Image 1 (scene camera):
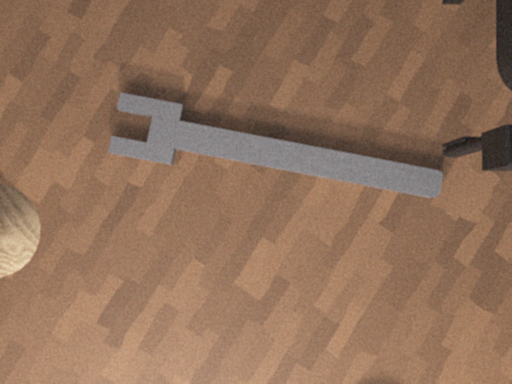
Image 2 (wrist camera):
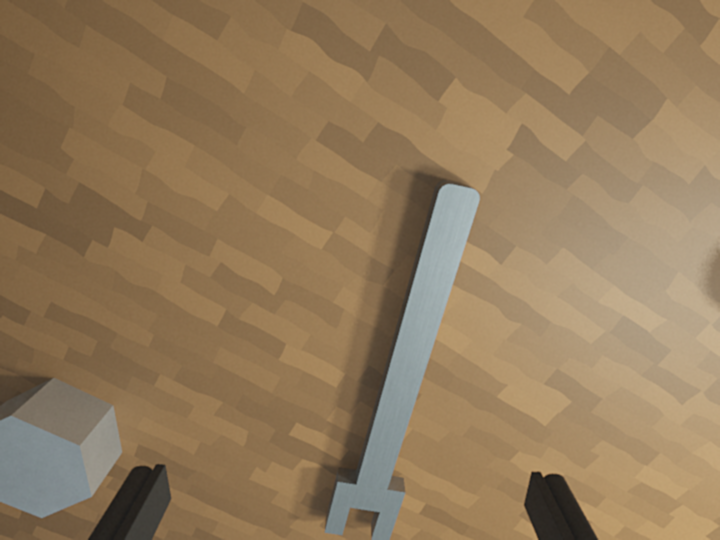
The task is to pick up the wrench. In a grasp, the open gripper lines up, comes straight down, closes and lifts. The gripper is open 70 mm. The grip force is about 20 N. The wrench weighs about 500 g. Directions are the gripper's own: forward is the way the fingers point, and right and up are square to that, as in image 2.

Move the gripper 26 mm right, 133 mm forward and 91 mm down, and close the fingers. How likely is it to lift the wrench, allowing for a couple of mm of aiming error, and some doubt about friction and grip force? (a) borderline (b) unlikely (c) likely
b
